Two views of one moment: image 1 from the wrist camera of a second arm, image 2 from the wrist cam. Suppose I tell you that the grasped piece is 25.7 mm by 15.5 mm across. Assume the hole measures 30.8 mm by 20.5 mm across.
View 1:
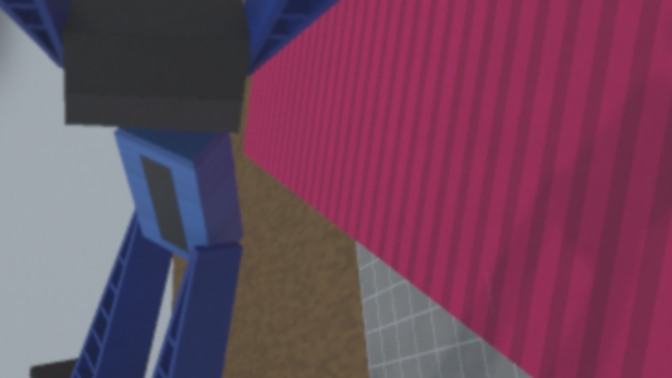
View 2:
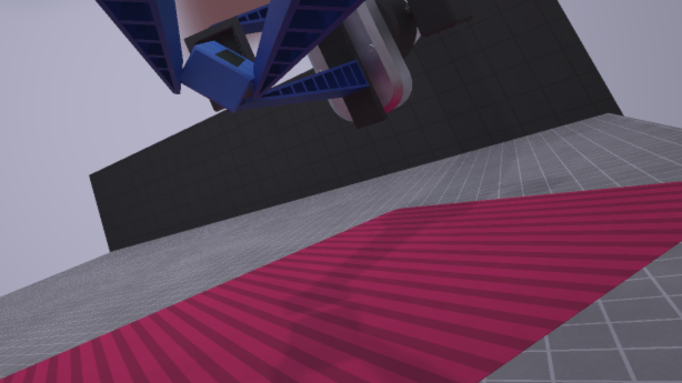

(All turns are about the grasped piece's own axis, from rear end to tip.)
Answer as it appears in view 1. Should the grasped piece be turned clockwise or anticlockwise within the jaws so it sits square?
Clockwise

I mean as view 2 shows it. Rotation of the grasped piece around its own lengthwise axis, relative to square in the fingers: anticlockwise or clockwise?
Clockwise

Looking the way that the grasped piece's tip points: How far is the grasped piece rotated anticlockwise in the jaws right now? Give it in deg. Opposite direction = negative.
-25
